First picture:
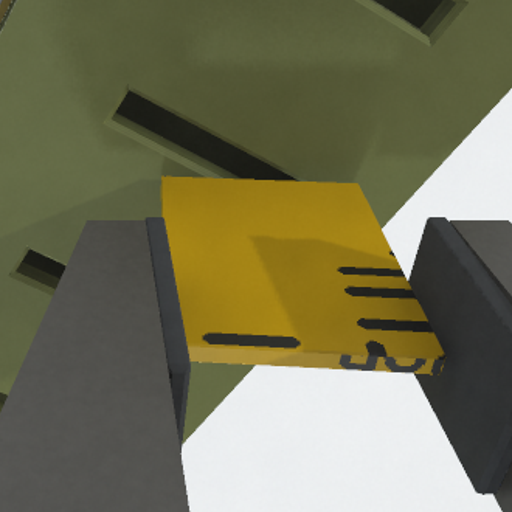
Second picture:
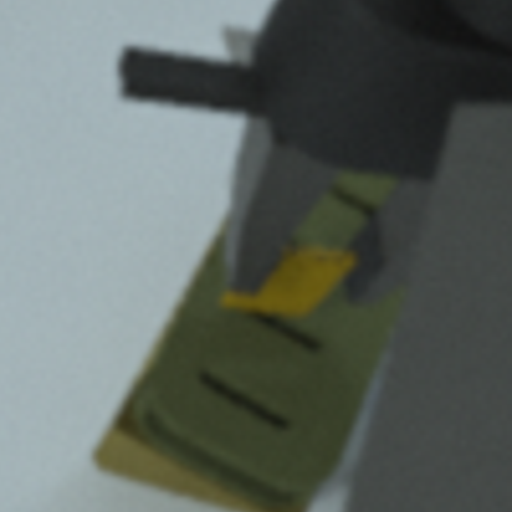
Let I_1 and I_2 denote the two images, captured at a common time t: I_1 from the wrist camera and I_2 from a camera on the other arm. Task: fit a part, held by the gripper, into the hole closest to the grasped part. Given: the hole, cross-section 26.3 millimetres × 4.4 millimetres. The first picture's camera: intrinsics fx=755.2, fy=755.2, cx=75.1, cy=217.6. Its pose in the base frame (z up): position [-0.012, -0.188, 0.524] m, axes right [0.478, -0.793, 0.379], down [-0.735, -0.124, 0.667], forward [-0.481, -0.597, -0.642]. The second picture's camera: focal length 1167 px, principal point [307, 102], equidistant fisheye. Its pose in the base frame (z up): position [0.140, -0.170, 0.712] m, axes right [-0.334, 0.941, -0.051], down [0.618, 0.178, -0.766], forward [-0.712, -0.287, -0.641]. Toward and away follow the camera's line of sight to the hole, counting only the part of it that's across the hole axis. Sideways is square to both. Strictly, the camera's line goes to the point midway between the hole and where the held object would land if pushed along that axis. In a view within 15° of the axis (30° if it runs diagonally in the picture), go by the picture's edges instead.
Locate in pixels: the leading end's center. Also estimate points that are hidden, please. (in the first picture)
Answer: [257, 186]
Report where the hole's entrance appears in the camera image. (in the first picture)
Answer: [211, 155]
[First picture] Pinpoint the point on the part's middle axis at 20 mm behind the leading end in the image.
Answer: [282, 280]
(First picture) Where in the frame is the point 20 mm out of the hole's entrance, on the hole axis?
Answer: [234, 246]
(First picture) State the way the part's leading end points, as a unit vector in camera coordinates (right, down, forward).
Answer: [0.08, -0.52, 0.85]
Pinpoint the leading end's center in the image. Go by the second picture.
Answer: [263, 308]
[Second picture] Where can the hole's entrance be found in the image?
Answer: [282, 323]
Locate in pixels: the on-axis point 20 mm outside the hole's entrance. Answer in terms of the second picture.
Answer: [311, 289]
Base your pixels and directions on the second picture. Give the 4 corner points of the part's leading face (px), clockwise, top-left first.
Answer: [221, 299], [302, 309], [303, 316], [222, 306]
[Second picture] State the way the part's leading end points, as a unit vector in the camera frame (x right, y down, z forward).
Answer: [-0.44, 0.57, 0.69]
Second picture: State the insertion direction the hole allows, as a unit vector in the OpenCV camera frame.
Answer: [-0.39, 0.60, 0.70]
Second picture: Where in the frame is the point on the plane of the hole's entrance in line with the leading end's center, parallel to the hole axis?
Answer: [260, 311]
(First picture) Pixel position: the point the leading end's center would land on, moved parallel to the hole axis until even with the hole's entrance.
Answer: [255, 179]
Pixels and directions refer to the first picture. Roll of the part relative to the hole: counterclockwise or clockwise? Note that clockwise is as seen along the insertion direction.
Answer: counterclockwise
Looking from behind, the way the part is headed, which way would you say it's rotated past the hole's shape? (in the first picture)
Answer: Counterclockwise.
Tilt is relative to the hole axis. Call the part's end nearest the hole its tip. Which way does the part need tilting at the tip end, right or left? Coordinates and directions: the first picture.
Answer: Left
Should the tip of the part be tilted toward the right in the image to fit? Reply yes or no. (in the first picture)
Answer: no
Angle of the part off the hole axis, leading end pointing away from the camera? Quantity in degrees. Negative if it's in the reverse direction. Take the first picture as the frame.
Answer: 2
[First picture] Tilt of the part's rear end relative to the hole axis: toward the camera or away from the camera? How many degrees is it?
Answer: 2° toward
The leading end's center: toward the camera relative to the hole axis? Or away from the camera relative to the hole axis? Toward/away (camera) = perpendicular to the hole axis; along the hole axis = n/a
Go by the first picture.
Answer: away
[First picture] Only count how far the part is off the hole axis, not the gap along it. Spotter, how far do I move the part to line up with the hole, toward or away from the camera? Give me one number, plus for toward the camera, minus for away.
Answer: +5.2 mm
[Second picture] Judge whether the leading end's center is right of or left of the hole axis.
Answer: left
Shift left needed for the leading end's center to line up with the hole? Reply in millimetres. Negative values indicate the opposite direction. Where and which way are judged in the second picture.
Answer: -6.7
